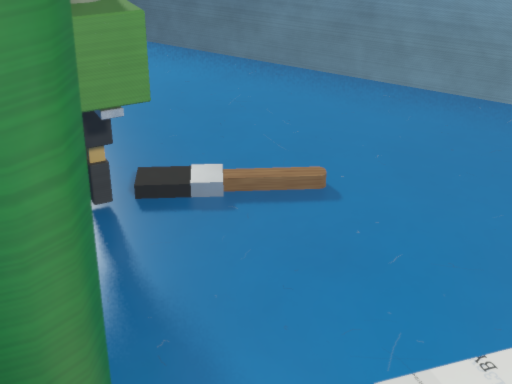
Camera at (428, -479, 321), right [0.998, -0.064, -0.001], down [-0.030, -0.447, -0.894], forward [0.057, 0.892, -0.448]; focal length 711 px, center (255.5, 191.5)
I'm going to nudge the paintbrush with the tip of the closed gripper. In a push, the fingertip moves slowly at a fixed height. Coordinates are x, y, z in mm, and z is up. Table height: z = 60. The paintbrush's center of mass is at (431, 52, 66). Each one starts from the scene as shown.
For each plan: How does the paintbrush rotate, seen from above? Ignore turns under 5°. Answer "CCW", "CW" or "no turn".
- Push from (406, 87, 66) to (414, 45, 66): CCW
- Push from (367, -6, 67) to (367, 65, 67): CW
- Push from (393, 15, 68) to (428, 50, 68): CW
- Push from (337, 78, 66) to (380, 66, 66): no turn
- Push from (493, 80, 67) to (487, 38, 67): CW
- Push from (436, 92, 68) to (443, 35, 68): CW
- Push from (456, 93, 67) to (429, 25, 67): CW
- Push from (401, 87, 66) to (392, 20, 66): CCW
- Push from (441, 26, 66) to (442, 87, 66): CCW
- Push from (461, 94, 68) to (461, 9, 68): CW
